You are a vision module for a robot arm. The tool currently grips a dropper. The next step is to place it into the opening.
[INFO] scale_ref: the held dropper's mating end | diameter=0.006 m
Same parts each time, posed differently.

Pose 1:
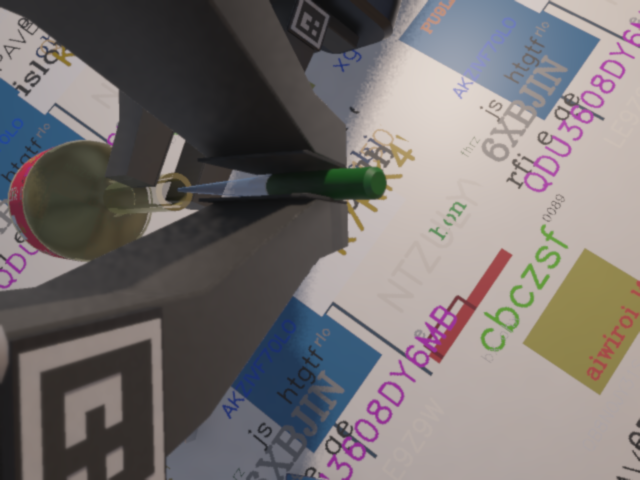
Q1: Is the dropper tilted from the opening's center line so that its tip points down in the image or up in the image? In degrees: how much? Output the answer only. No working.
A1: 2° up

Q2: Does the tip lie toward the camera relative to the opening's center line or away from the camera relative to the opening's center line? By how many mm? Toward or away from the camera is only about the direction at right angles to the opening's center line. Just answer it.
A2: 4 mm toward

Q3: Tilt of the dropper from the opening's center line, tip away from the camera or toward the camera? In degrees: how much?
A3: 0°
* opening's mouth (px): (174, 191)
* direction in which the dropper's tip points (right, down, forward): [-0.64, -0.06, 0.77]

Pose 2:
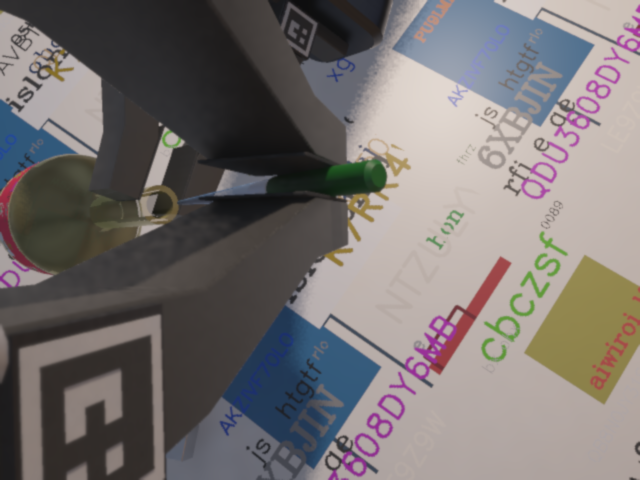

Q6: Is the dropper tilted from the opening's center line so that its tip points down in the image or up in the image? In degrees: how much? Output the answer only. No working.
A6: 0°

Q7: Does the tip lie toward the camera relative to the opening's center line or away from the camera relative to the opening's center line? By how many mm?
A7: 1 mm away

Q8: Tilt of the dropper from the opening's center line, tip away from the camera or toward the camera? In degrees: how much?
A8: 0°
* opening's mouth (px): (160, 204)
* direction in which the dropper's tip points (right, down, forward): [-0.64, 0.00, 0.77]

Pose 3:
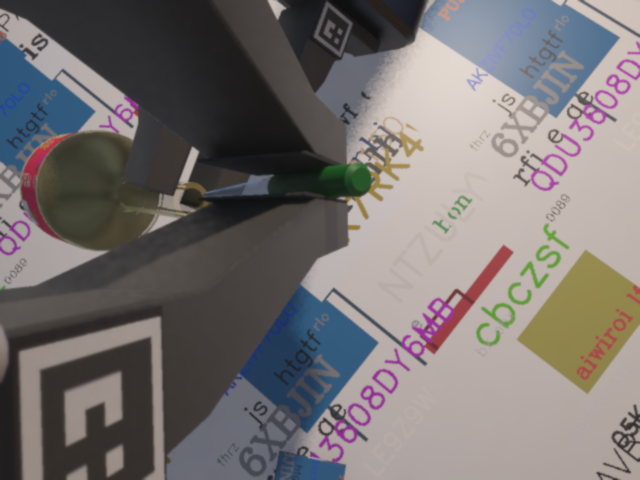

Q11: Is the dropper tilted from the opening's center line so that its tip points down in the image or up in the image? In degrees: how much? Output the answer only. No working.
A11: 3° down

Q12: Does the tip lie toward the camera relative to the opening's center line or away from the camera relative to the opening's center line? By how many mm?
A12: 1 mm toward

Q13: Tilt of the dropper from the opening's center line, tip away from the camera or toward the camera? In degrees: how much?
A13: 9° away
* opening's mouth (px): (191, 201)
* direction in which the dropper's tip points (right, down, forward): [-0.52, -0.04, 0.85]

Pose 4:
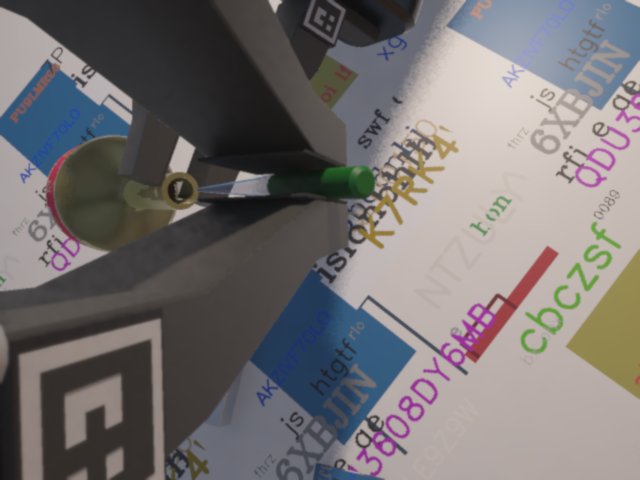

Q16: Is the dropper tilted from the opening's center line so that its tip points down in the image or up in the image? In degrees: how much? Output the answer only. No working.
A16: 0°

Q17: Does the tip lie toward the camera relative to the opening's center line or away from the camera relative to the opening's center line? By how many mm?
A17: 1 mm away

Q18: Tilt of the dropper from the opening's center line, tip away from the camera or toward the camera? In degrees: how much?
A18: 0°
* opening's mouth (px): (180, 190)
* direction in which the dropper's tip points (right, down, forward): [-0.55, -0.06, 0.83]

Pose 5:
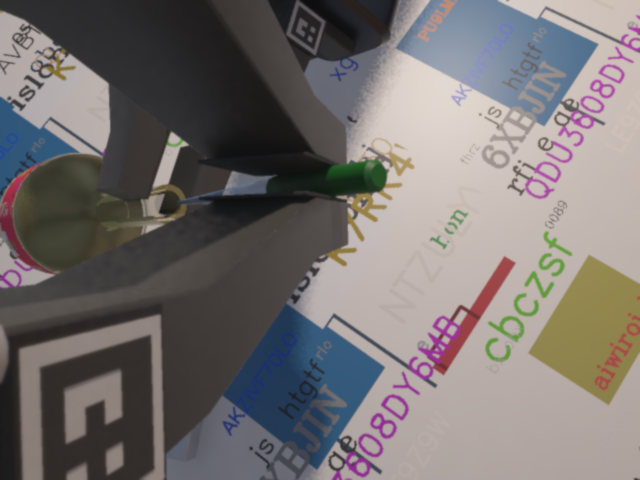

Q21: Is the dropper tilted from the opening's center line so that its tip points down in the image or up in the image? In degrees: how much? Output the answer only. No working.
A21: 0°

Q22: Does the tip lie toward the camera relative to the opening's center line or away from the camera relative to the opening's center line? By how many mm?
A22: 0 mm

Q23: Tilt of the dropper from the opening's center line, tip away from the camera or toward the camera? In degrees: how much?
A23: 0°
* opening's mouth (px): (168, 204)
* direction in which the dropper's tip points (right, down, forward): [-0.64, 0.00, 0.77]

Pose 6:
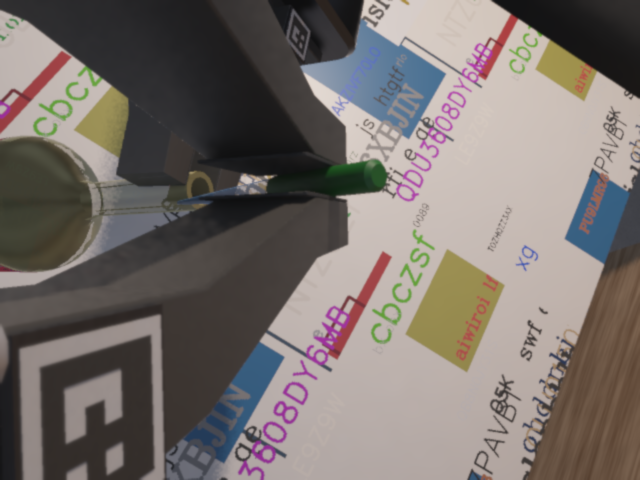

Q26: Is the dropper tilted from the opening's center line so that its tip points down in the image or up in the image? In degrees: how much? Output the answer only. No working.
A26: 2° down

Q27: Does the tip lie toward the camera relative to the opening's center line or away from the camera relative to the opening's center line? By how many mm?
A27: 12 mm toward

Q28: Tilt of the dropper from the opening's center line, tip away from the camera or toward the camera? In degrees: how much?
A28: 20° away
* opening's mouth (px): (200, 190)
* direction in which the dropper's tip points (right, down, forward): [-0.64, 0.00, 0.77]

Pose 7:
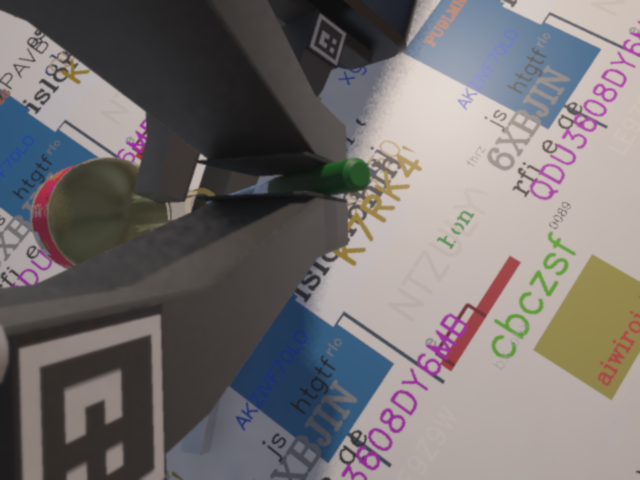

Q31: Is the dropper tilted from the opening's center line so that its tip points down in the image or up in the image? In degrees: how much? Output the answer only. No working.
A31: 1° down

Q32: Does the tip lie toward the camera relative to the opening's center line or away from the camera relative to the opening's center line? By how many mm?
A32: 5 mm toward

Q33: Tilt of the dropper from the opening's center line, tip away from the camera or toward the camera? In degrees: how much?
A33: 9° away
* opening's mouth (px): (202, 206)
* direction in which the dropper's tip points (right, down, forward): [-0.51, 0.01, 0.86]

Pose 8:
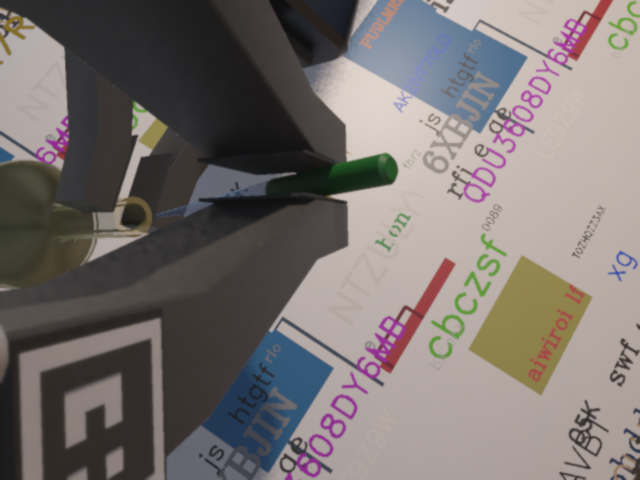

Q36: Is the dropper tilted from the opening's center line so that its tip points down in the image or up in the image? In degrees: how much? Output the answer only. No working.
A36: 4° down

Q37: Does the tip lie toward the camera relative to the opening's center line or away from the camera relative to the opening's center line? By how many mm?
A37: 1 mm away

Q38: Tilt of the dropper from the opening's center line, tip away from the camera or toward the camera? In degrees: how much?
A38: 1° toward
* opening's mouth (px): (133, 217)
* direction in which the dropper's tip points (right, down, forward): [-0.73, 0.08, 0.68]
